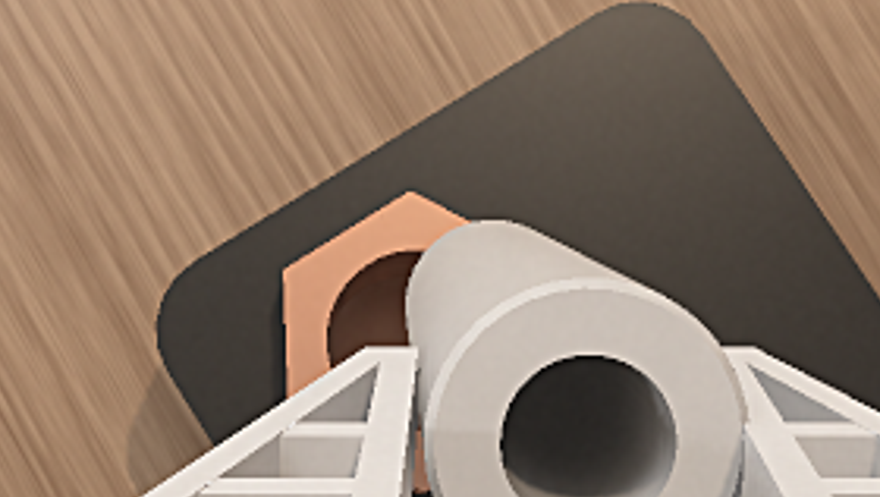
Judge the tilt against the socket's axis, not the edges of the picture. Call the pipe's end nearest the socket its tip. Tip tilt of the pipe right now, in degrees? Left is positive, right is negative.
-2°
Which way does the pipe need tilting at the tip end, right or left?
Left
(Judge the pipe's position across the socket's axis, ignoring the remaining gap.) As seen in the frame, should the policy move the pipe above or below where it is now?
Below
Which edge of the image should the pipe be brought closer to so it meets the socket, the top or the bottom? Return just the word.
bottom
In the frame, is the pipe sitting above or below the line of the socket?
Above
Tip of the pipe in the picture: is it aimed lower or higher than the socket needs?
higher
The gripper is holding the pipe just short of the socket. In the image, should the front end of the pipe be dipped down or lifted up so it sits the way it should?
down
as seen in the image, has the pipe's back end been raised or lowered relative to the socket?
it's been lowered.
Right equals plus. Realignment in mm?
-9.1 mm
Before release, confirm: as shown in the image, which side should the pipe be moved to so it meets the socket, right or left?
Left
